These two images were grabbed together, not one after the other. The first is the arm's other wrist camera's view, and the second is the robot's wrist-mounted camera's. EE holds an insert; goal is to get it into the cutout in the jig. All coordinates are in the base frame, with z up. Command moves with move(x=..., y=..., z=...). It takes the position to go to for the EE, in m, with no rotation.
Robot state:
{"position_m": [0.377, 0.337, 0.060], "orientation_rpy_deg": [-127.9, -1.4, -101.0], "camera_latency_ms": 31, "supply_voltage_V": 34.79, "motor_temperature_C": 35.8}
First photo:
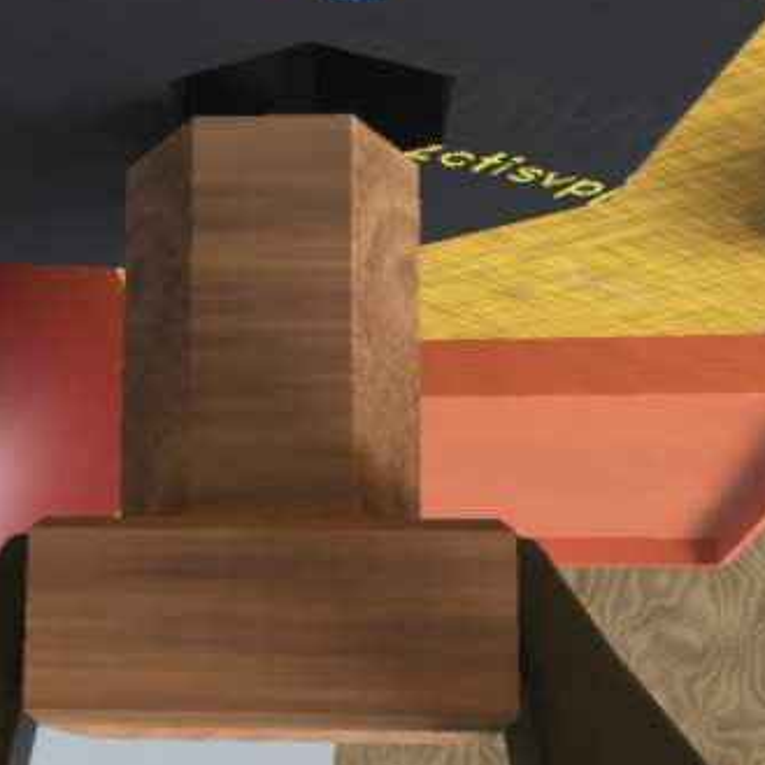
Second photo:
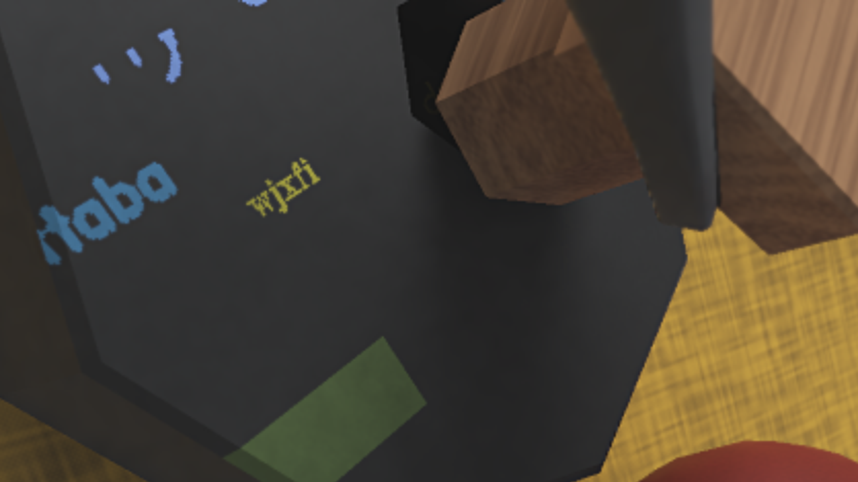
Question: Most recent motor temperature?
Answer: 35.8 C
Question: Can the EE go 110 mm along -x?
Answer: move(x=0.267, y=0.337, z=0.060)
